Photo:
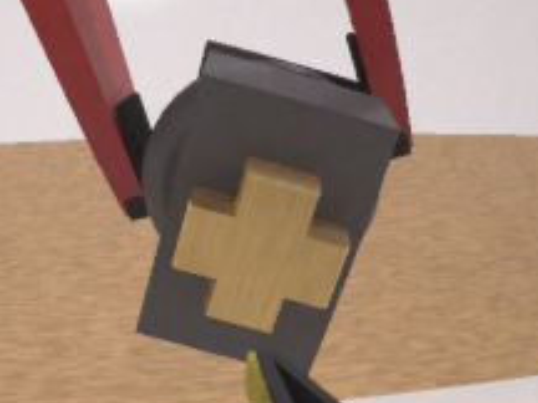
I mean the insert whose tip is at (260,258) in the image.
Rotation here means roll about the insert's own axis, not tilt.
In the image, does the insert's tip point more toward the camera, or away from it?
toward
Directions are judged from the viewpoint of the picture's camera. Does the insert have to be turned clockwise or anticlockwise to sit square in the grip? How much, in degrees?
32° anticlockwise
